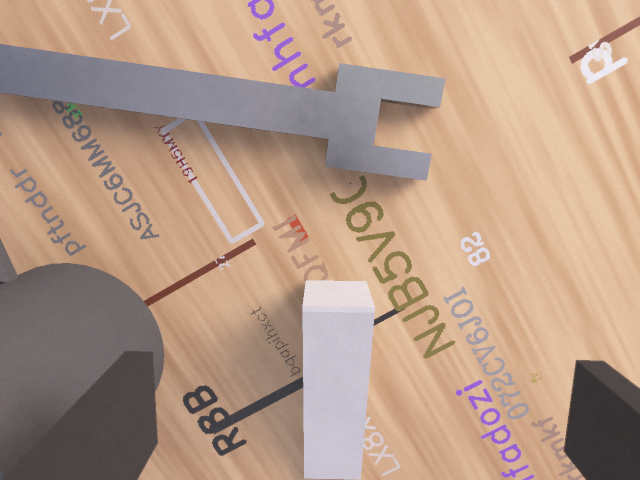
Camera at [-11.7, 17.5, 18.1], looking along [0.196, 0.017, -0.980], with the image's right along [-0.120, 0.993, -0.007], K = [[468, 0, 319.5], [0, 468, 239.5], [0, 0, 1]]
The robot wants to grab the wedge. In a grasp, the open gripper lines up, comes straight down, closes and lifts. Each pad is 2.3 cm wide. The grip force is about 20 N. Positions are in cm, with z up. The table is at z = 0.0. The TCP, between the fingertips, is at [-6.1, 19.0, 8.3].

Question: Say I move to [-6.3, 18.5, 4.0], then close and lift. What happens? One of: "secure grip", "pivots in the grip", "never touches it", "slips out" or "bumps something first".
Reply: never touches it
